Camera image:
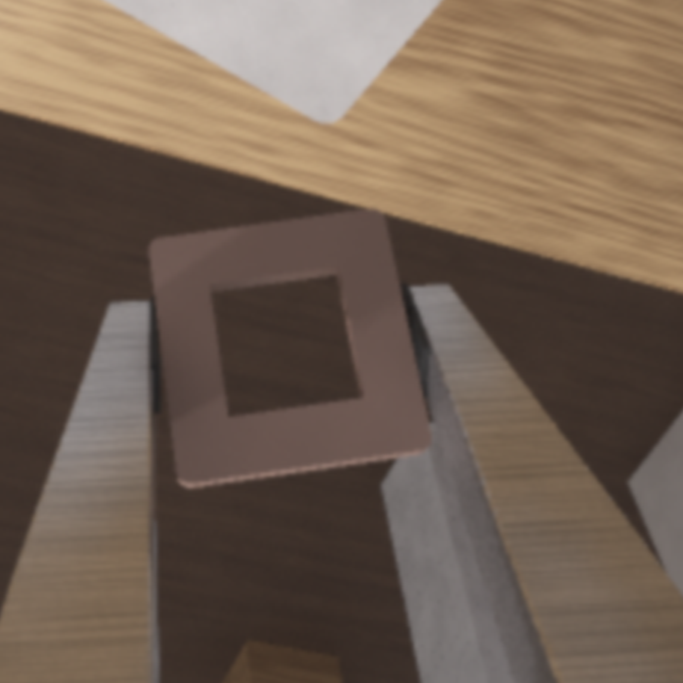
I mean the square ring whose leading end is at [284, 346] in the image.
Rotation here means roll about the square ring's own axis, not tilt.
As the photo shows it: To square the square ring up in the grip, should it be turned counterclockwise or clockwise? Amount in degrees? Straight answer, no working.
clockwise, 5 degrees
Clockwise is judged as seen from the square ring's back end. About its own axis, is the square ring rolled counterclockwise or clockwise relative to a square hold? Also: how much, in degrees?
counterclockwise, 5 degrees
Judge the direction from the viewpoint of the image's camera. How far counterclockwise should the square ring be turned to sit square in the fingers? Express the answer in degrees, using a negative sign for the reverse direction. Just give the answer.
-5
